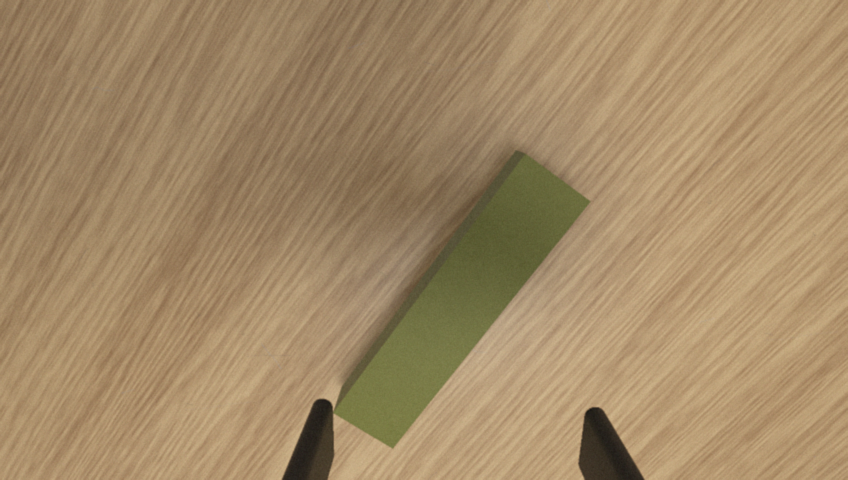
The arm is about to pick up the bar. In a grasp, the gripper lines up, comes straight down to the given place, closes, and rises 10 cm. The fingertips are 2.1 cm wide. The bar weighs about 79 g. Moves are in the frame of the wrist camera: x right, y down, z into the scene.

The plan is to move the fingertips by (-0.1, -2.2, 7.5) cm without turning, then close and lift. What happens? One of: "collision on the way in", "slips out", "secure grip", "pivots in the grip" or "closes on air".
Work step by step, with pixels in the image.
Open fingertips: (364, 311) and (520, 315)
Their height above the table: 0.3 cm
Way in: clear.
The fingers overlap it by 1.8 cm from their tips.
Width at the pads: 4.7 cm
Once gripped, the pads press on it about 10° from head-on.
Weight: about 79 g
Center of mass: (452, 304), 1.0 cm horizontally from the middle of where it's gripped
The pads can hold that.
Answer: secure grip
